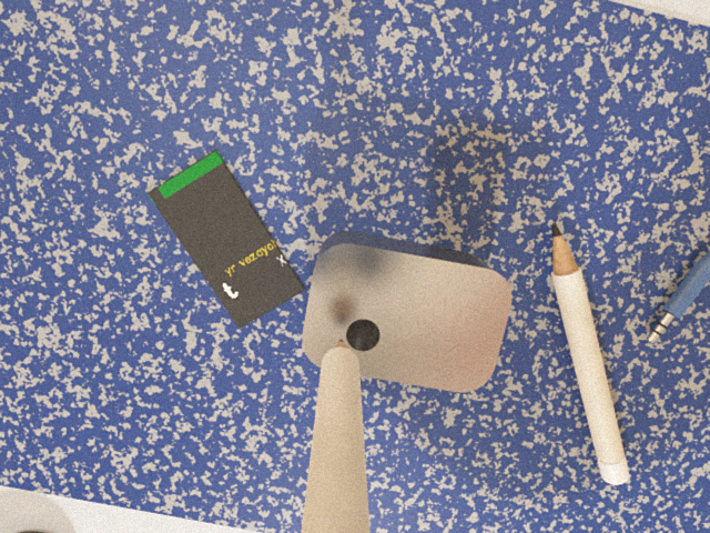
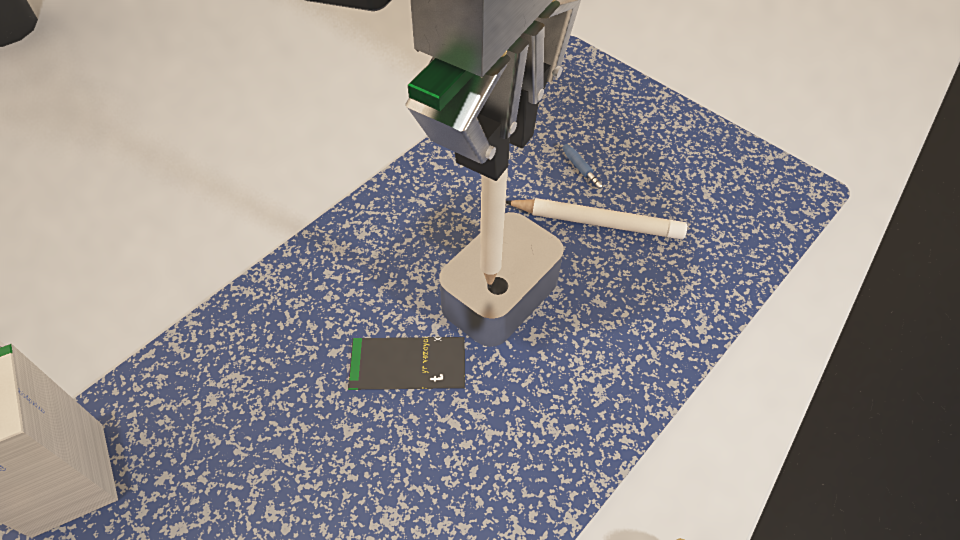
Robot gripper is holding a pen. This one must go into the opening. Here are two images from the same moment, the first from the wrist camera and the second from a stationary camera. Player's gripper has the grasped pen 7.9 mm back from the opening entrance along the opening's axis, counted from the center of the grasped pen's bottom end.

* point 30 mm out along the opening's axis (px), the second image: [499, 253]
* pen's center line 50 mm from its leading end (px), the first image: [338, 418]
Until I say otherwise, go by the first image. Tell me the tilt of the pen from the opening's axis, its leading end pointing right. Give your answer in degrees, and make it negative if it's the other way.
0.0
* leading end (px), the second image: [489, 287]
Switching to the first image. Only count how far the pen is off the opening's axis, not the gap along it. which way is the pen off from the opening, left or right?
left
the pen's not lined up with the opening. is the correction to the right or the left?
to the right
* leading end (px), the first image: [341, 340]
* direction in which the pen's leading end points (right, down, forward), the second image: [-0.01, 0.57, 0.82]
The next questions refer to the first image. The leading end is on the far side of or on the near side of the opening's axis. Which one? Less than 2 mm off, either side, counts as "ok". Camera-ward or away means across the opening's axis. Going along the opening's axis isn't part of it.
ok
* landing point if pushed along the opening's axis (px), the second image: [489, 295]
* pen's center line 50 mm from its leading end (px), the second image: [492, 228]
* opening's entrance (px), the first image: [363, 335]
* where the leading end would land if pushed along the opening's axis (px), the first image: [341, 332]
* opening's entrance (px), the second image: [497, 285]
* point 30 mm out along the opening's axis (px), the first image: [366, 371]
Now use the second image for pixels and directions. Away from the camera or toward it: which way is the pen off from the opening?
toward
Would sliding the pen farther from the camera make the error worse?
No
